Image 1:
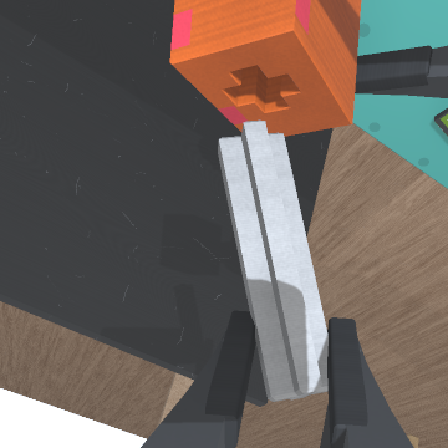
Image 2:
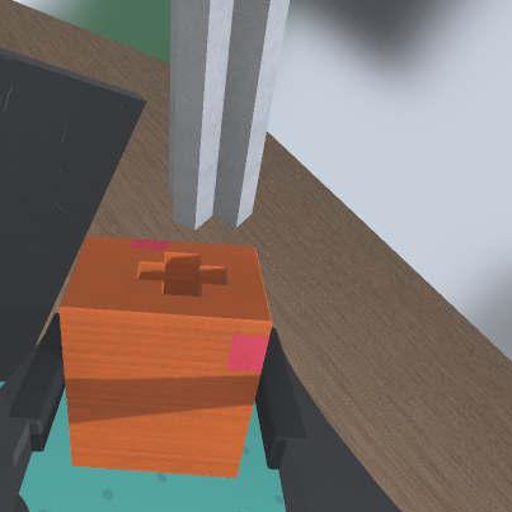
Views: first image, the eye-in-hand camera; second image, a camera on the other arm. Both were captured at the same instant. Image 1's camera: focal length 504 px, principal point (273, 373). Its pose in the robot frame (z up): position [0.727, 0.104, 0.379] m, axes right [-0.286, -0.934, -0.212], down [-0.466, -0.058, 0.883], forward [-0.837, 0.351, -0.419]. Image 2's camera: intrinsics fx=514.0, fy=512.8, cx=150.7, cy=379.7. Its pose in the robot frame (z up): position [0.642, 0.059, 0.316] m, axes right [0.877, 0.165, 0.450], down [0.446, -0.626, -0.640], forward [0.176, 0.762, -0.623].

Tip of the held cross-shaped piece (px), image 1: (249, 139)
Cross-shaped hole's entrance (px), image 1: (261, 91)
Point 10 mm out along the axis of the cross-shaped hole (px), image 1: (258, 131)
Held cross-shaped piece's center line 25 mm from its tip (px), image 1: (270, 237)
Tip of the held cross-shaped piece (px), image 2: (209, 207)
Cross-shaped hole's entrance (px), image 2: (182, 272)
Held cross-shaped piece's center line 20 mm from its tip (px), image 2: (219, 99)
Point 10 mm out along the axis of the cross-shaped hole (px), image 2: (186, 226)
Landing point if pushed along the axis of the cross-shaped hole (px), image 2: (201, 274)
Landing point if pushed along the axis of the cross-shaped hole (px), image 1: (253, 81)

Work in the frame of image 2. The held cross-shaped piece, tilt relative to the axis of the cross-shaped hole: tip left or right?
Right

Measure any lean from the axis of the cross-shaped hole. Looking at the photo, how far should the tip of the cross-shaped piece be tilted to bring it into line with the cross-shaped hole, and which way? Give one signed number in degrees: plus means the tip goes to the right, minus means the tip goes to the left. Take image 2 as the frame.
-2°

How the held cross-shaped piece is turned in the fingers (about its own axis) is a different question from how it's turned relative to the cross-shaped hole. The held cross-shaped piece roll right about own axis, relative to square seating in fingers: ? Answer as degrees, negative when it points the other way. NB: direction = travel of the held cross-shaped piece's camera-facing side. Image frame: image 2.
-11

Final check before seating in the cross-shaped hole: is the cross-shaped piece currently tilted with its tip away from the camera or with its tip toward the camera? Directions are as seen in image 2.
It is tilted with its tip 16° away from the camera.

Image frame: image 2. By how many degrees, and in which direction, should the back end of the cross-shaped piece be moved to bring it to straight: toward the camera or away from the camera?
16°, away from the camera

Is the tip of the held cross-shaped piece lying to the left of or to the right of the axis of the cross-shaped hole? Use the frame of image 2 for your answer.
Right

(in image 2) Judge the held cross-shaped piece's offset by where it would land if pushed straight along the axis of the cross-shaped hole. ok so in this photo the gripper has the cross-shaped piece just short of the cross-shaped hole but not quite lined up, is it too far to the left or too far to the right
too far to the right

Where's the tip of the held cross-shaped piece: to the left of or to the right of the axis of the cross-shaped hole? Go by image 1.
Left

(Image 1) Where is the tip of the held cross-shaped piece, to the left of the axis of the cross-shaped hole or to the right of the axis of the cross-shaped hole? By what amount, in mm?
1.9 mm left
